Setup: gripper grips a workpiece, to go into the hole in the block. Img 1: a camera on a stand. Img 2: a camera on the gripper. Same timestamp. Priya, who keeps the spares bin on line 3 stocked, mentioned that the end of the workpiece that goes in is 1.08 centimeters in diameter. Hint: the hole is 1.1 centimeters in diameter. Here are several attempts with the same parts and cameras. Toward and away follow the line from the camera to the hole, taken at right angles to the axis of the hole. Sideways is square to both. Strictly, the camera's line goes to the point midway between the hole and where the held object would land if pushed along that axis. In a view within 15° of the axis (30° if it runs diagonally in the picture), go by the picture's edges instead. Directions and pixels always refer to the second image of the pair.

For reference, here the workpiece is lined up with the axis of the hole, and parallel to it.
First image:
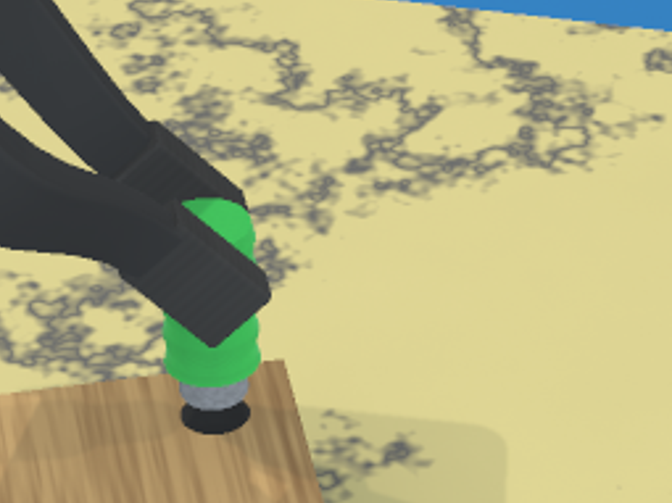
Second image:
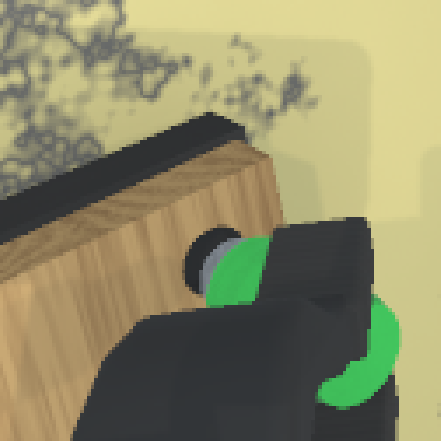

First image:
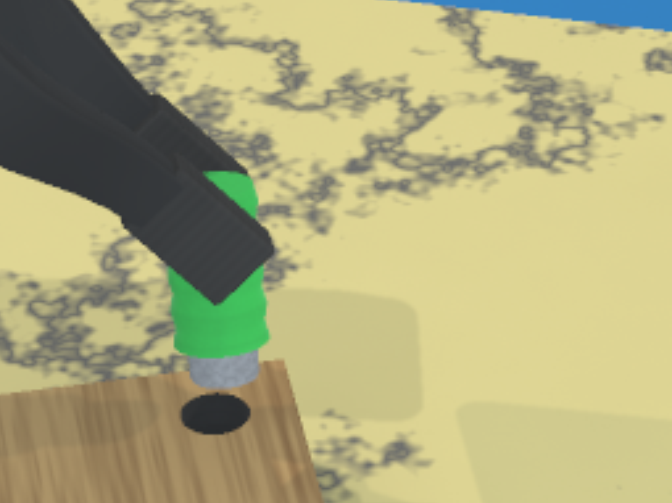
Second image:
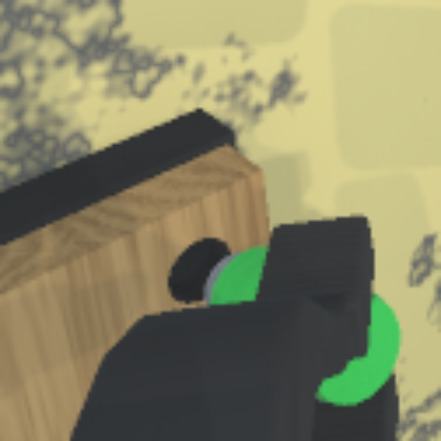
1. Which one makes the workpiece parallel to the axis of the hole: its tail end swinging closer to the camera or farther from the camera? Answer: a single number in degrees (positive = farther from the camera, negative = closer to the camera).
13
